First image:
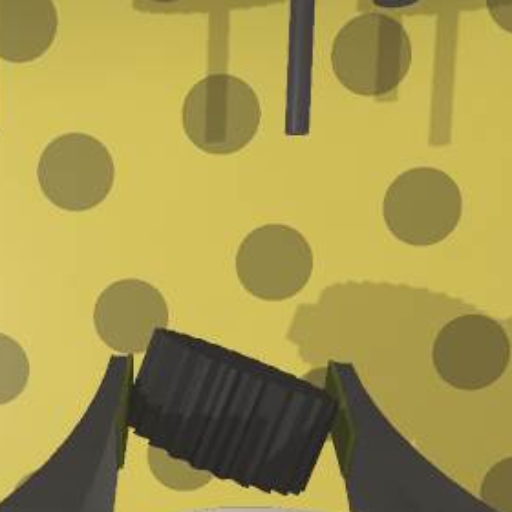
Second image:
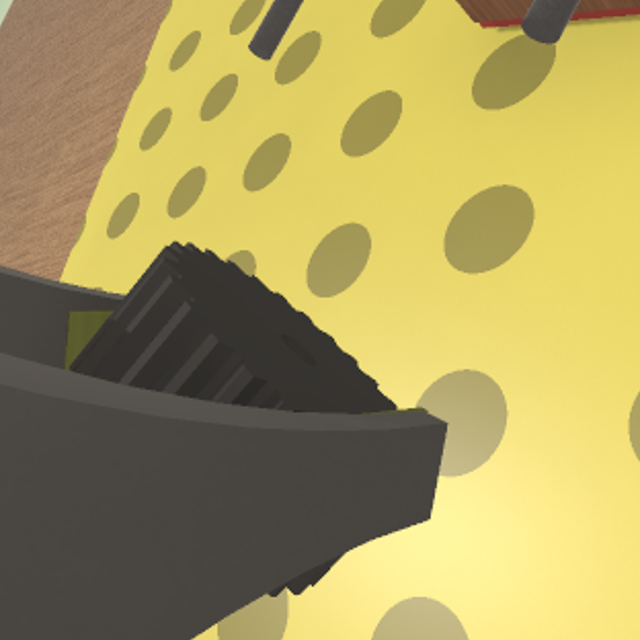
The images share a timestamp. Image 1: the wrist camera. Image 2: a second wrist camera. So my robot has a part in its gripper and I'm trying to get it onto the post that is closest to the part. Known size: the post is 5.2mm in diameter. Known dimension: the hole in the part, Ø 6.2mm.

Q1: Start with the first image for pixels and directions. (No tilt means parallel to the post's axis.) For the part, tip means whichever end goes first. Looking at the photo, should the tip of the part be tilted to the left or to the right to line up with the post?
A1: To the left.

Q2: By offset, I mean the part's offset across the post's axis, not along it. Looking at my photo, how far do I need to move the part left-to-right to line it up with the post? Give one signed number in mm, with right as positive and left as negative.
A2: +8.7 mm

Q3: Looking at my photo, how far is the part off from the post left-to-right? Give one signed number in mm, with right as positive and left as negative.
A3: -8.7 mm

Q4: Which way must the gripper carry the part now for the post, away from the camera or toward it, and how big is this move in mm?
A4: Away from the camera, 3.3 mm.

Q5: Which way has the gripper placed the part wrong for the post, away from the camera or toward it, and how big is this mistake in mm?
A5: Toward the camera, 3.3 mm.
